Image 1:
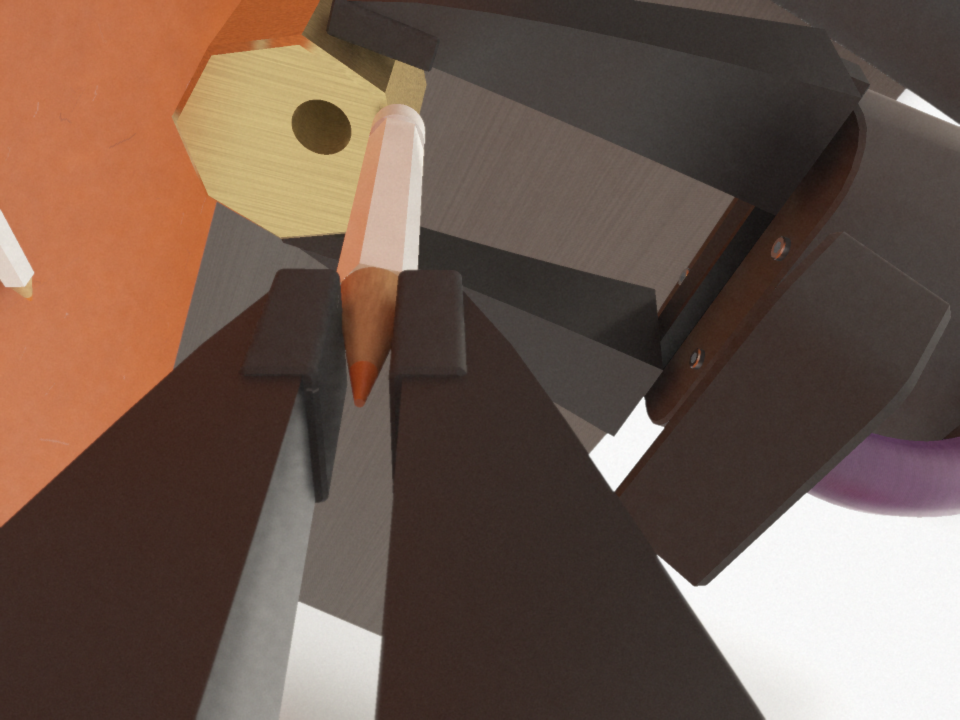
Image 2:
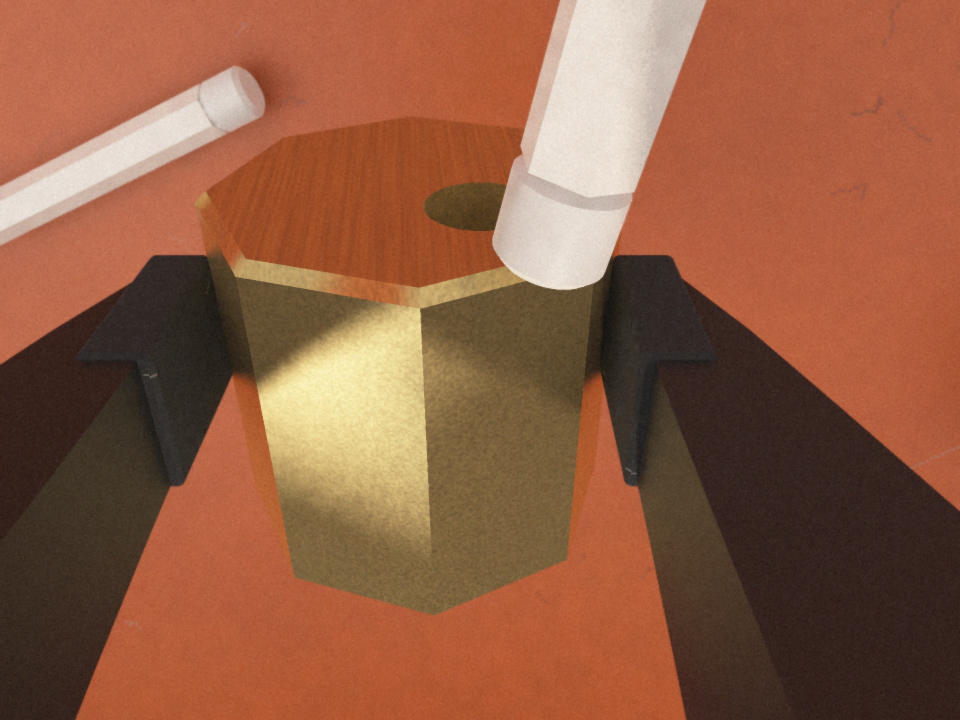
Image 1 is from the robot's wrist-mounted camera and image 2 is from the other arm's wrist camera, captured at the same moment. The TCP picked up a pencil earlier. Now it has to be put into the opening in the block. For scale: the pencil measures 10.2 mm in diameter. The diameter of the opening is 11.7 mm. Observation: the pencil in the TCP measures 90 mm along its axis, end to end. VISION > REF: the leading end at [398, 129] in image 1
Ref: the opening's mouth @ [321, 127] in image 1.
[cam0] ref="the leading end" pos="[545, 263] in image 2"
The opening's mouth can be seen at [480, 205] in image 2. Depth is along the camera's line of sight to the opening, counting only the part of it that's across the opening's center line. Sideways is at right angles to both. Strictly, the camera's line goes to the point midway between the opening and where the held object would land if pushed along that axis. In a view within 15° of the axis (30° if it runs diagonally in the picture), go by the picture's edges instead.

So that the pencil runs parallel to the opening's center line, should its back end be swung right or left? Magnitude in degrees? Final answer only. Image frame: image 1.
1° left
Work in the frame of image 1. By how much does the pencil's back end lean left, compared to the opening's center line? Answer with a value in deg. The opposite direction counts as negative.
-1
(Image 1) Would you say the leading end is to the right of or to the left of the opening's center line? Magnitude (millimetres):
13.7 mm right
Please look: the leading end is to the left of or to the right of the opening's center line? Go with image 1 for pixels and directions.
Right
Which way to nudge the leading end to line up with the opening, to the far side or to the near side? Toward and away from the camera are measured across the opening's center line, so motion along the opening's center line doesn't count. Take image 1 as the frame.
Far side
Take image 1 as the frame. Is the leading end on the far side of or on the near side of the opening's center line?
Near side
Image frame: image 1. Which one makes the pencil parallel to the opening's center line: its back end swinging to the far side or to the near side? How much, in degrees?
13° to the far side
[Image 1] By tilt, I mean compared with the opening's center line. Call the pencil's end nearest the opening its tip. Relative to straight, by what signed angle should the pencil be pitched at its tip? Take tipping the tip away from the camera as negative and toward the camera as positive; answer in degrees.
+13°
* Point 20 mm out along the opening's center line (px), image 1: [298, 183]
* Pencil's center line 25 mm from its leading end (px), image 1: [392, 173]
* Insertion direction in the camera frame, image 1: [0.06, -0.69, 0.72]
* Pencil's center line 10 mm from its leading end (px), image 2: [579, 157]
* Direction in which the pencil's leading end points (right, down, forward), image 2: [-0.22, 0.78, 0.59]
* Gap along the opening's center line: 1.0 mm
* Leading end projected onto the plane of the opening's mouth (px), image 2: [545, 273]
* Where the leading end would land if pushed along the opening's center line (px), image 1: [399, 126]
